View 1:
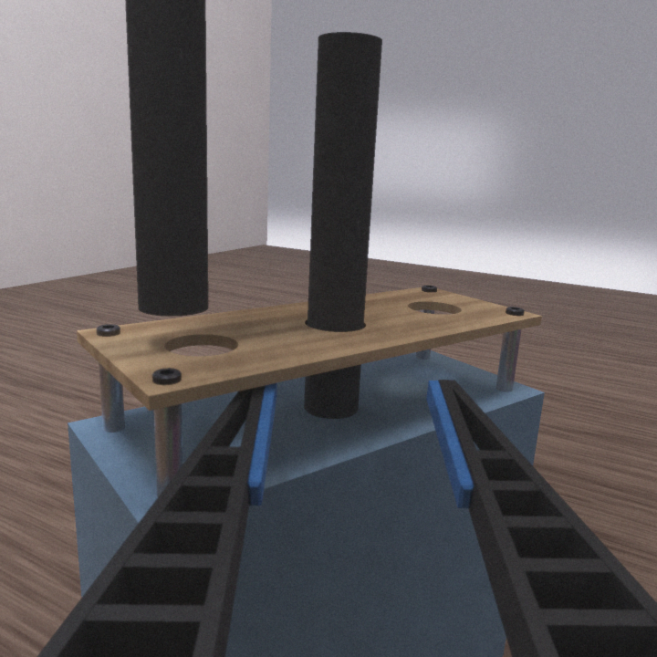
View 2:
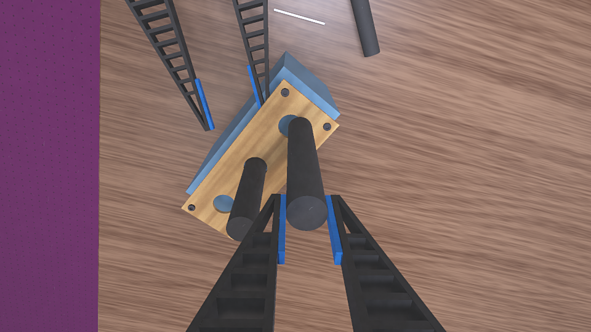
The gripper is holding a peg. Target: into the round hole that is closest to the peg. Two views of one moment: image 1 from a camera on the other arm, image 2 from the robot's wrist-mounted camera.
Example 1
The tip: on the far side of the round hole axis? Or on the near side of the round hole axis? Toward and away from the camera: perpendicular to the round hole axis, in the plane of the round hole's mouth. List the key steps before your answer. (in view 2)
View 2: tip at [300, 128], round hole at [290, 126]
View 1: tip at [173, 307], round hole at [201, 344]
Let g be the gap along the axis, d the offset away from view 2's camera, and s the offset to the right in view 2
s ≈ 5.7 mm
In view 2 it looks 1.1 mm out along the axis: 0.32 g + 0.95 d - 0.04 s = 1.1
In view 1 it looks 8.1 mm out along the axis: 0.95 g + 0.28 d + 0.12 s = 8.1
Solving: g = 8.2 mm, d = -1.4 mm
=> Near side

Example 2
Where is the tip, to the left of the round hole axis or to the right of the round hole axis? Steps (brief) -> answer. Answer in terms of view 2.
Tip at [300, 128], round hole at [290, 126]
Gap along the axis ≈ 8.2 mm
Pushed straight in, it lands at [299, 124]
Its miss has a component of 9.1 px right
Scale that way ≈ 1.59 px/mm
Offset = 9.1 / 1.59 = 5.7 mm
=> Right

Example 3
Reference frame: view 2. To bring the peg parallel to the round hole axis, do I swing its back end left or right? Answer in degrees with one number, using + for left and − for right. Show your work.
Tip at [300, 128]
50 mm back along its center line: [302, 163]
If it were straight, that would be at [302, 163]
The difference has a component of 0.0 px right
At about 2.16 px/mm, that's 0.0 / 2.16 = 0.0 mm
Its back end leans asin(0.0 / 50) = 0° that way
=> 0
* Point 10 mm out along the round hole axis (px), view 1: [201, 300]
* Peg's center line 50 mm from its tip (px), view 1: [167, 55]
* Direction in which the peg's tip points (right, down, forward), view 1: [-0.05, 0.96, 0.27]
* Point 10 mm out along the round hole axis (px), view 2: [290, 132]
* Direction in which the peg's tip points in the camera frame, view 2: [-0.01, -0.43, 0.90]
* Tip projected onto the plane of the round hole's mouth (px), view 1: [174, 343]
